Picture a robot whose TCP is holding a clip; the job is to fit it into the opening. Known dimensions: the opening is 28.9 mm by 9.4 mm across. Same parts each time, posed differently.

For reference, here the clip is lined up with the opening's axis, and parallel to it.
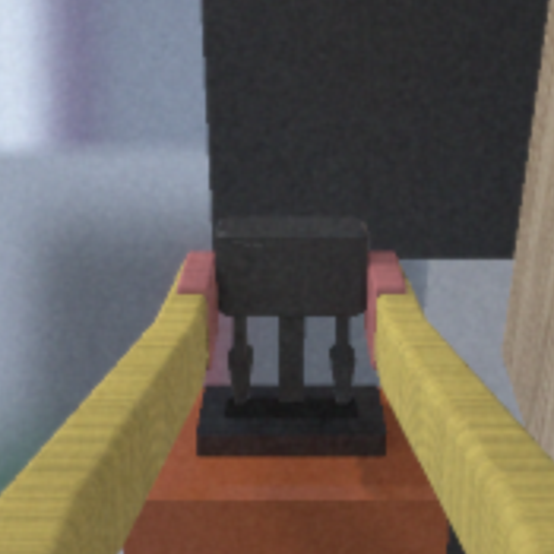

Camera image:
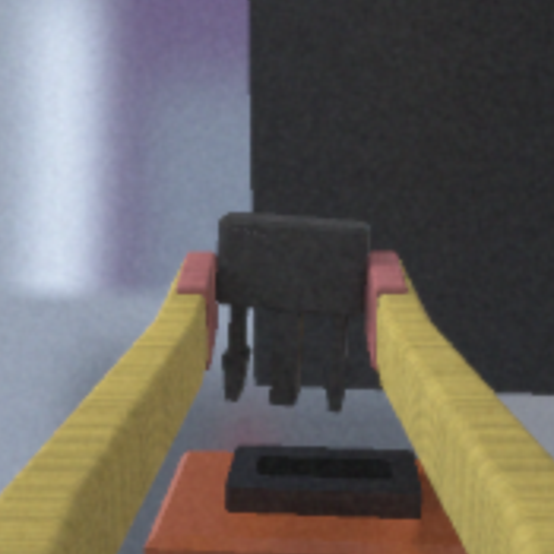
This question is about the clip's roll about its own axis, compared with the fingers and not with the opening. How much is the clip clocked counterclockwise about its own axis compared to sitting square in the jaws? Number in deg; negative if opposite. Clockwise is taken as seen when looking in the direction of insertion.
-8
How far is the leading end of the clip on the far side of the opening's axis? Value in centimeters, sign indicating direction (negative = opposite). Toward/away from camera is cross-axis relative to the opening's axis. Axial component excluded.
+0.12
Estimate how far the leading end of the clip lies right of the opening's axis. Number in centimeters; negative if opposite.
-0.86
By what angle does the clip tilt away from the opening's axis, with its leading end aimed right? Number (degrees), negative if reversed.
-3
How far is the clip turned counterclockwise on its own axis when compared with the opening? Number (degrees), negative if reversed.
-5
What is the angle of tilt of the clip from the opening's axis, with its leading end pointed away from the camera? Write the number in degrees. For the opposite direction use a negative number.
0
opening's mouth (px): (323, 467)
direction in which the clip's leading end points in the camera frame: [-0.06, 1.00, 0.08]

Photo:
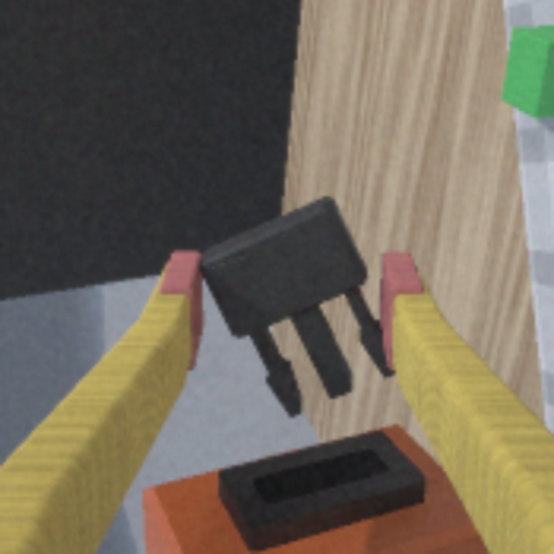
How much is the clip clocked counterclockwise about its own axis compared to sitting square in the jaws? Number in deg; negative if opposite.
-4
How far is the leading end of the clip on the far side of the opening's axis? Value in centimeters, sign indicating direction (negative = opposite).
+0.71
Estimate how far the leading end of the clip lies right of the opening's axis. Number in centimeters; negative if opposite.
+0.42
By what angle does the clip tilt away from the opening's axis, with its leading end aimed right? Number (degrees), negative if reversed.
+26
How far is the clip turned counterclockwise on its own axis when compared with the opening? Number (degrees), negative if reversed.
-25
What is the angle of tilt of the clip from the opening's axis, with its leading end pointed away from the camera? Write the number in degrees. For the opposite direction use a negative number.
-5
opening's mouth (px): (321, 475)
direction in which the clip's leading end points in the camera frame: [0.43, 0.90, 0.12]

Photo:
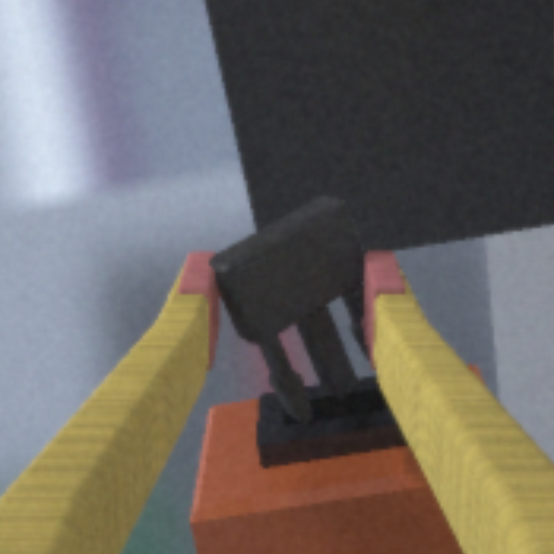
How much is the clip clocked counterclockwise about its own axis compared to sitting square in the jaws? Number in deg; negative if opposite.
+29
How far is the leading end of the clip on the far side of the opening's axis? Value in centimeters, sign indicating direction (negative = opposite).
+0.28
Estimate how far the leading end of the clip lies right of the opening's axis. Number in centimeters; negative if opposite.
-0.10
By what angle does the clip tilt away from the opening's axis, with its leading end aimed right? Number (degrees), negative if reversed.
+11
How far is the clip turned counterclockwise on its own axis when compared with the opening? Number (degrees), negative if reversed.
+29
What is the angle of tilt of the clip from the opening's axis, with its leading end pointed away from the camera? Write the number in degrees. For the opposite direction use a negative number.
-1
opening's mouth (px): (348, 404)
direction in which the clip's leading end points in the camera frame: [0.36, 0.91, 0.22]

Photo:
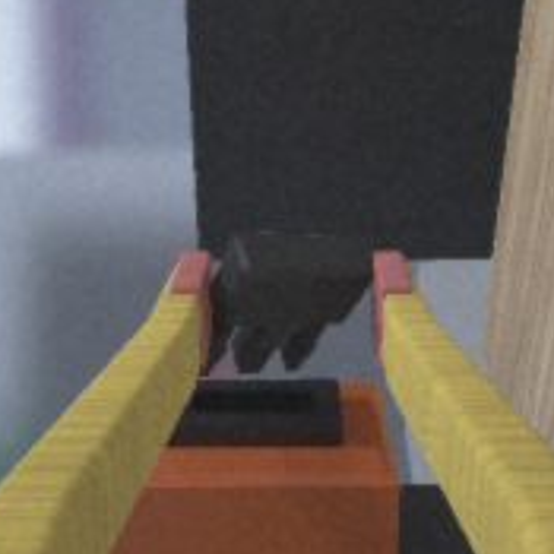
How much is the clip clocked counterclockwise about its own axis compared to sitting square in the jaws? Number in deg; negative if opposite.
+17
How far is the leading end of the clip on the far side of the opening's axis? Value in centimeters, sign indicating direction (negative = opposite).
-0.08
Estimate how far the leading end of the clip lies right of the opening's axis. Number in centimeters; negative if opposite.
-0.24
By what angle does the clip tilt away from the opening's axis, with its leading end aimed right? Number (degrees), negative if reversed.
-21
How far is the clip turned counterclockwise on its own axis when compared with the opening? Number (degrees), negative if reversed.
+22
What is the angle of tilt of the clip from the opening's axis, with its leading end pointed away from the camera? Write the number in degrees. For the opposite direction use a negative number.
+28
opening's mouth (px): (255, 401)
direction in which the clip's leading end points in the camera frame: [-0.37, 0.70, 0.61]

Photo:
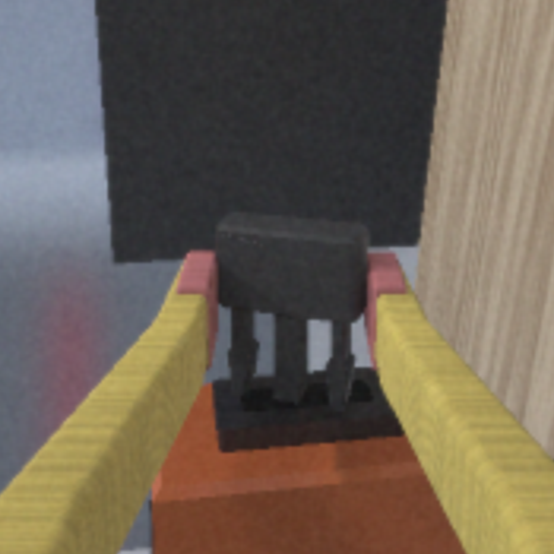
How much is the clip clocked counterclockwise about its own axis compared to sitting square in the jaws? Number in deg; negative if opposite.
-17
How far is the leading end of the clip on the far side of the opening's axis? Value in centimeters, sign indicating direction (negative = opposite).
-0.05
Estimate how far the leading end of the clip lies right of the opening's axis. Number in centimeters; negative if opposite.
-0.33
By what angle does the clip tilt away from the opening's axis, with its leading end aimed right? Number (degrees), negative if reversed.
0
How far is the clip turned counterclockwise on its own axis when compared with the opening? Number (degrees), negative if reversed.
-26
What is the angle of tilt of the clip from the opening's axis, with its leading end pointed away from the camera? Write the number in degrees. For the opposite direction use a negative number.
0
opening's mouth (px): (306, 395)
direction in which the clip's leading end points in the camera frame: [0.00, 0.97, 0.25]

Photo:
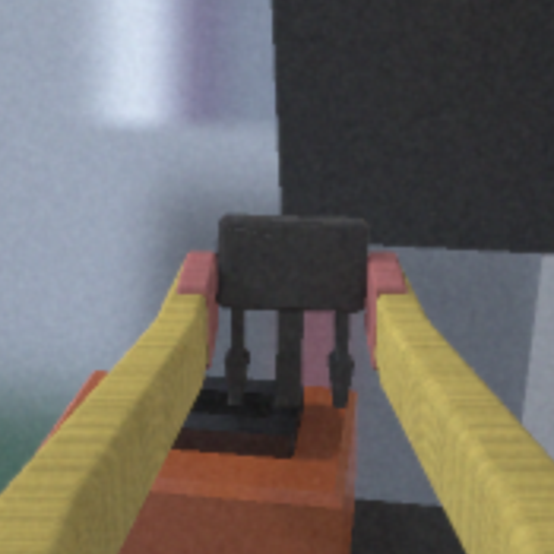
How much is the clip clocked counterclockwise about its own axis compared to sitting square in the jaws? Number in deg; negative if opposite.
0
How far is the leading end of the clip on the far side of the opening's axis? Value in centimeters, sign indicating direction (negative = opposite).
-0.35
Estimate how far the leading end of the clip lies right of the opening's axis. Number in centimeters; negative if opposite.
+1.72
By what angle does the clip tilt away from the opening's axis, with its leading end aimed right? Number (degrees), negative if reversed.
-3
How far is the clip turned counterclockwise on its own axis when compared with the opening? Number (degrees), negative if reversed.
+8
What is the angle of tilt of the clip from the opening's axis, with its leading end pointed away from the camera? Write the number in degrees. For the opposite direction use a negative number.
-13
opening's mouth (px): (207, 401)
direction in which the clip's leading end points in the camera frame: [-0.03, 1.00, 0.05]

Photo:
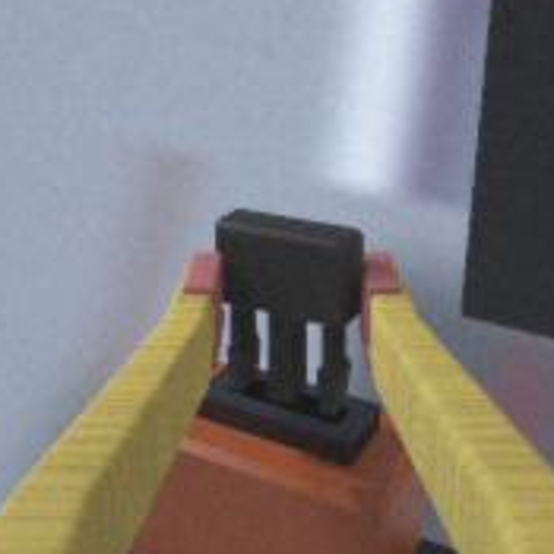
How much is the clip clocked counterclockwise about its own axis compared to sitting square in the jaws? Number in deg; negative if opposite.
-28
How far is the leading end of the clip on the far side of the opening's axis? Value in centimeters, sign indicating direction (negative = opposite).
-1.11
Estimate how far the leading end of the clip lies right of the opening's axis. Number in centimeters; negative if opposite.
-0.02
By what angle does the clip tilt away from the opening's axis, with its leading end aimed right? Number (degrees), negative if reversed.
+5
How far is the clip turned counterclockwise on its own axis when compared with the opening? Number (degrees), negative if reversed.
-3
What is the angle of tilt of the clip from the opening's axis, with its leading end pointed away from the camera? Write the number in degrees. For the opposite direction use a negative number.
+3
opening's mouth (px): (287, 399)
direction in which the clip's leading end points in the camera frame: [0.00, 0.97, 0.25]
